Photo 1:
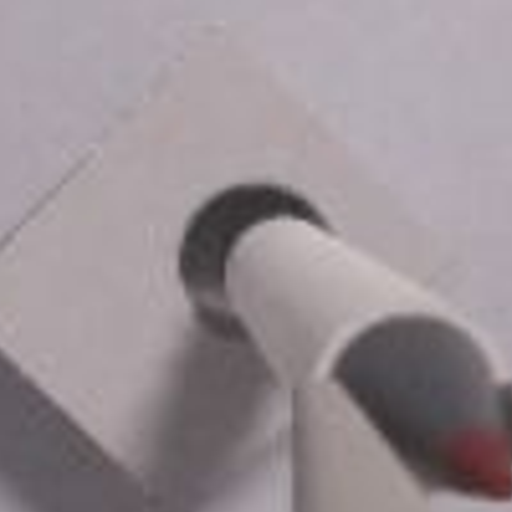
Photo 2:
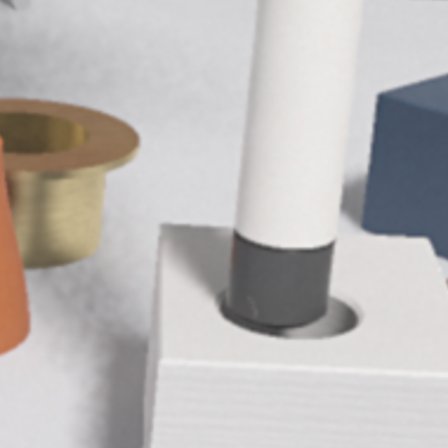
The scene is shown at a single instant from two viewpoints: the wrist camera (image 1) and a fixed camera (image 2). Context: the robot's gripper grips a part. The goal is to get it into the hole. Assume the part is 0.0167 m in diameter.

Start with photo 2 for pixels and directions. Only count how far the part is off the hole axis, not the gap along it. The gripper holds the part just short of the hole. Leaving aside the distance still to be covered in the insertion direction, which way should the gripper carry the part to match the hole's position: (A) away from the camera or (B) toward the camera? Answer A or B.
A

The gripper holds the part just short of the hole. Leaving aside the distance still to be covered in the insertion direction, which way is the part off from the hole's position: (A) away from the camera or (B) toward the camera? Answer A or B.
B

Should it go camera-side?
No.

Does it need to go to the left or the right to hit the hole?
right

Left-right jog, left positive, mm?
-2.1 mm

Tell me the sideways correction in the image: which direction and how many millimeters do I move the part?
Right, 2.1 mm
